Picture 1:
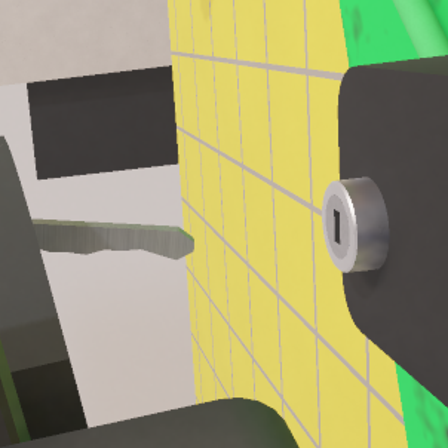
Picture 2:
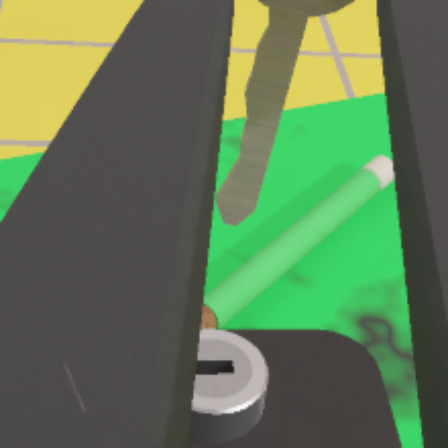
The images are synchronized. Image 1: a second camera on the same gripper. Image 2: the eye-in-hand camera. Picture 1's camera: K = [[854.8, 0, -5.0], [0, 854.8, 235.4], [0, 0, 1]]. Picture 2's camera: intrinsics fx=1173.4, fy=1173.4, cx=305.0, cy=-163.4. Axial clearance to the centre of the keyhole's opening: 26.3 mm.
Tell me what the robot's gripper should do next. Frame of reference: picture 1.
Swing the grasped key's rear end 10 deg down in the image and 4 deg closer to the camera, pivoting on its leading end. Twist it 9 deg counterclockwise, as seen from its rear end. Move the grasped key 1 mm closer to the camera. Then push it straight in.
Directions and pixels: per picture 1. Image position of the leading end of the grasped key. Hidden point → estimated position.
(193, 244)
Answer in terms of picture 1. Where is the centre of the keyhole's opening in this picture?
(337, 226)
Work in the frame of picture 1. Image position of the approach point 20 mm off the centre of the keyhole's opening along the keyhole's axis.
(228, 238)
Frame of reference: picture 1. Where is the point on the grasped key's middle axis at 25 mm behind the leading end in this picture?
(59, 237)
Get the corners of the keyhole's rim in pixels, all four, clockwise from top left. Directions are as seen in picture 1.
(334, 208), (339, 211), (340, 245), (335, 241)
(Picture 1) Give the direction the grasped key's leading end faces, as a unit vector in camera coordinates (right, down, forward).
[0.99, 0.06, -0.13]
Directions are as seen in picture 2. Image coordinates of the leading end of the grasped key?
(230, 220)
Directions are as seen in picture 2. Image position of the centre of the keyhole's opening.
(213, 367)
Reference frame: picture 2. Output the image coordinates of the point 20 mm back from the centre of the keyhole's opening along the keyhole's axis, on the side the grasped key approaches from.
(228, 258)
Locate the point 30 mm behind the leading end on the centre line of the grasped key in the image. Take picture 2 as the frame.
(282, 30)
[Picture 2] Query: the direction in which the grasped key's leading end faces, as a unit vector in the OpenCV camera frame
[-0.26, 0.95, 0.17]
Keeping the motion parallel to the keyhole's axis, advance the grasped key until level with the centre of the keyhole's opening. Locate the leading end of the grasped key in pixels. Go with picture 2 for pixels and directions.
(209, 365)
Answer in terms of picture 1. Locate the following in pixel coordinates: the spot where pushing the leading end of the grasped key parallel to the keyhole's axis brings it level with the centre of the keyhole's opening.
(336, 228)
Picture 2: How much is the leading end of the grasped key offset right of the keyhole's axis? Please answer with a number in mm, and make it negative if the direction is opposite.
-1
